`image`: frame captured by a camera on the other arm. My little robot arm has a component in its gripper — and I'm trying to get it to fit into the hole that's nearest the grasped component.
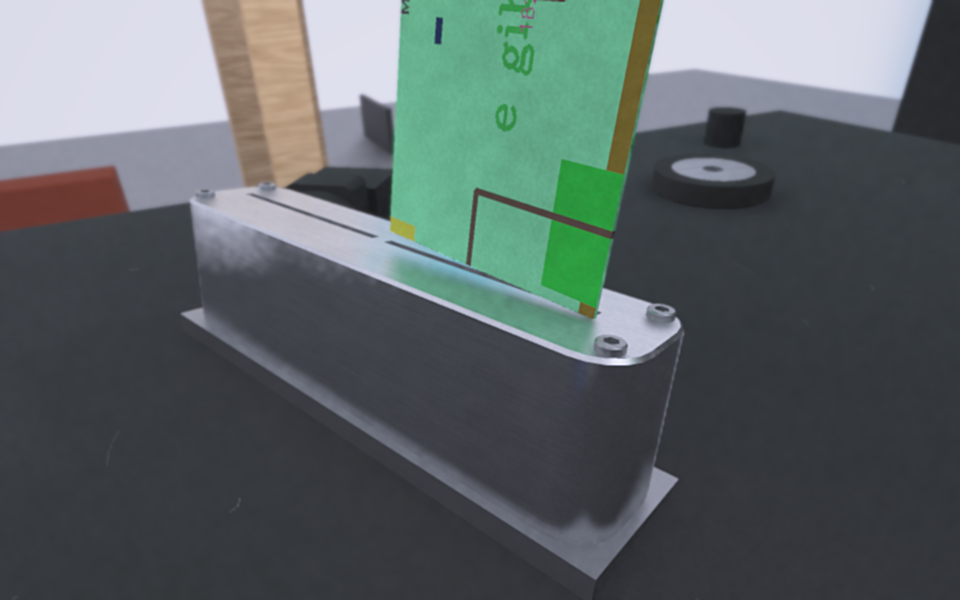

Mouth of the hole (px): [478, 272]
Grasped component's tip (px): [479, 269]
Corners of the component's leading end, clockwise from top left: [393, 233], [397, 232], [589, 316], [586, 317]
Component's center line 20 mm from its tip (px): [491, 169]
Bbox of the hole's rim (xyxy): [383, 240, 601, 315]
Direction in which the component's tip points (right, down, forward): [-0.11, 0.91, 0.41]
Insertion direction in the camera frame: [-0.07, 0.92, 0.38]
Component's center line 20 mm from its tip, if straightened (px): [486, 168]
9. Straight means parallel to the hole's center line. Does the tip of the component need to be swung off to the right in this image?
Yes.
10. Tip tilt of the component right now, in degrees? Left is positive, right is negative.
+2°
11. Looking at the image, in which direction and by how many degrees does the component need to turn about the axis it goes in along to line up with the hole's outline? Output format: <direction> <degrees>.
counterclockwise 2
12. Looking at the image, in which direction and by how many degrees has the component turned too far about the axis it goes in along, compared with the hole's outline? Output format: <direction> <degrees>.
clockwise 2
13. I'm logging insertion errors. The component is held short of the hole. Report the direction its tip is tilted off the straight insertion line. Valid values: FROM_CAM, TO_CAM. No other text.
FROM_CAM
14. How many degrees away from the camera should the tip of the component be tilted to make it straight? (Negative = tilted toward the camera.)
-2°
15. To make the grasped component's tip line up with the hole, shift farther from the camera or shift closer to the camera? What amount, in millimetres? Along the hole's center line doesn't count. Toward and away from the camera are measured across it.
2.5 mm farther
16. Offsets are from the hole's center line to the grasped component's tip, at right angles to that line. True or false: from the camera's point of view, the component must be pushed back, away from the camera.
True
